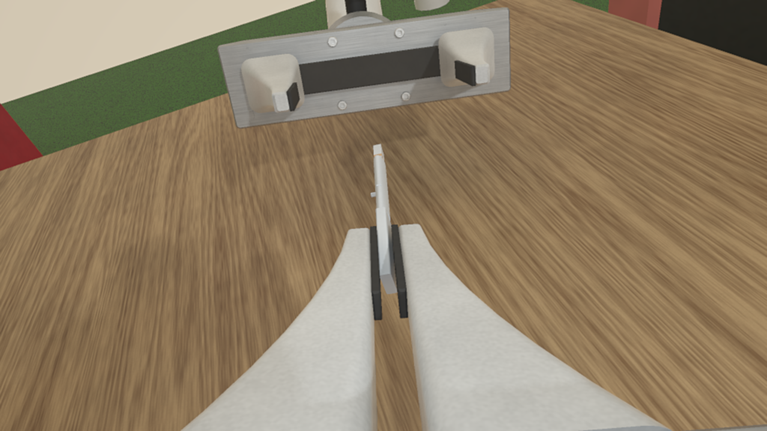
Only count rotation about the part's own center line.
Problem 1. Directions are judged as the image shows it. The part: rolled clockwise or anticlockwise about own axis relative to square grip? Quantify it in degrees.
Anticlockwise, 10°
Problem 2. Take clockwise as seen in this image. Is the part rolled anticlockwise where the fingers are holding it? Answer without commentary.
Yes
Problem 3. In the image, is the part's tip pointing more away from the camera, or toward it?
Away
